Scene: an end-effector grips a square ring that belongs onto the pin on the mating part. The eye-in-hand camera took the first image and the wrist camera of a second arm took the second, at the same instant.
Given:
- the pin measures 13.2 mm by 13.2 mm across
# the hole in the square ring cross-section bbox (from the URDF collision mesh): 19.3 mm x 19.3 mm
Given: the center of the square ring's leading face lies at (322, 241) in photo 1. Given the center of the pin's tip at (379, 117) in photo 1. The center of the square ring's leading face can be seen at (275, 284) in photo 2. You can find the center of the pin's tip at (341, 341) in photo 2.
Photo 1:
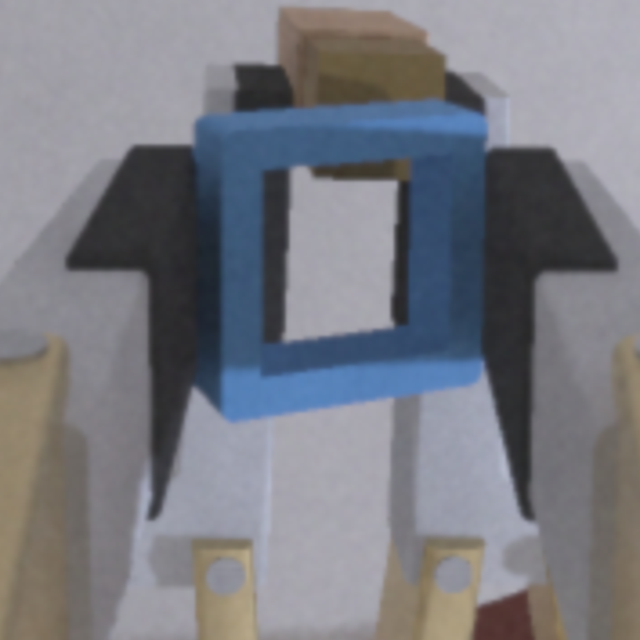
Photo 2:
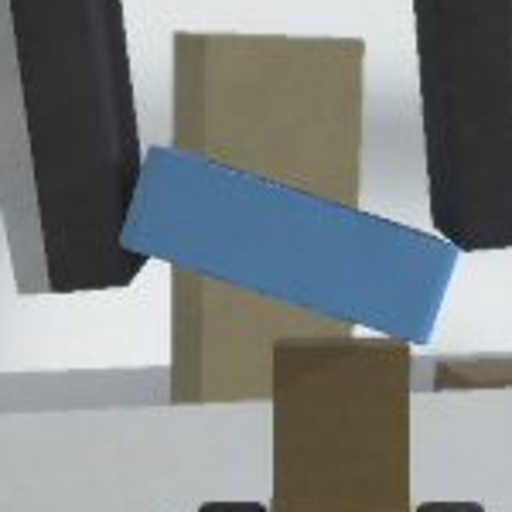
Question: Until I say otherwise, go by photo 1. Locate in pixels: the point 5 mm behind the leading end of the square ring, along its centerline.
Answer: (342, 254)
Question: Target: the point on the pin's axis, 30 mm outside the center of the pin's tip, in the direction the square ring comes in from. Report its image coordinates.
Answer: (425, 167)
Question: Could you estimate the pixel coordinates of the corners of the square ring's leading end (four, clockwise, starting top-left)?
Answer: (191, 114), (445, 98), (440, 356), (191, 392)
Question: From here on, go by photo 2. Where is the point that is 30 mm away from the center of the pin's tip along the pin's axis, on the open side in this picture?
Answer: (341, 34)
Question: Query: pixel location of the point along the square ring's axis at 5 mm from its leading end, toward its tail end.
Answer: (292, 232)
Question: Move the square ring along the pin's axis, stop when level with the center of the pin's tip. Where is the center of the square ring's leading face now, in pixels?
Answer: (276, 351)
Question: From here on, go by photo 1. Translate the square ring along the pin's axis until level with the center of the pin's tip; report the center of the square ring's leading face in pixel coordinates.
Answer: (316, 228)
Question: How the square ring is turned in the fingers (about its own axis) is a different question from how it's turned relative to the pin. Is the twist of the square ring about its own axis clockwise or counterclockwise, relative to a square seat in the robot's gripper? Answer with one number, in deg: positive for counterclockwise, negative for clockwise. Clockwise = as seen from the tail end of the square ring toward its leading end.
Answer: 0
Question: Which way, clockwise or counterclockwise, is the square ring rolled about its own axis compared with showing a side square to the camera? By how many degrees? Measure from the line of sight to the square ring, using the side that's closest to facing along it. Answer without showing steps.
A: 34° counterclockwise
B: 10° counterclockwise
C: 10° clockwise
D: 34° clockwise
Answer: A
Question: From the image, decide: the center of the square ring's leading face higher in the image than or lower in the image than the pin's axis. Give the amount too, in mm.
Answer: Lower, 11.4 mm
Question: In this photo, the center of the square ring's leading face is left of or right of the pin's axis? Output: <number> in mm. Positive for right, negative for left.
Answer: -6.5
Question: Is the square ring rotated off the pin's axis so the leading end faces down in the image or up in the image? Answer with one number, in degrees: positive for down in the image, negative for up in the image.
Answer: -2
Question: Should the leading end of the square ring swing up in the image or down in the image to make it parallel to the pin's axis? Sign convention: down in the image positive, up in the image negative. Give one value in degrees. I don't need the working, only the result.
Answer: 2
